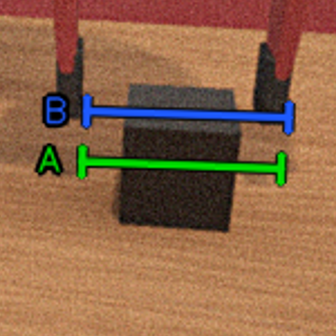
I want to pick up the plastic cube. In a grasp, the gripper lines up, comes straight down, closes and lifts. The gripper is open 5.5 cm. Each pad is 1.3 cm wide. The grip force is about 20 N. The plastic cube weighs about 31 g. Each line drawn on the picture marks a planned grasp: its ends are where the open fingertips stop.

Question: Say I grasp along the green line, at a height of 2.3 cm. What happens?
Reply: It's held firmly, and lifts cleanly.
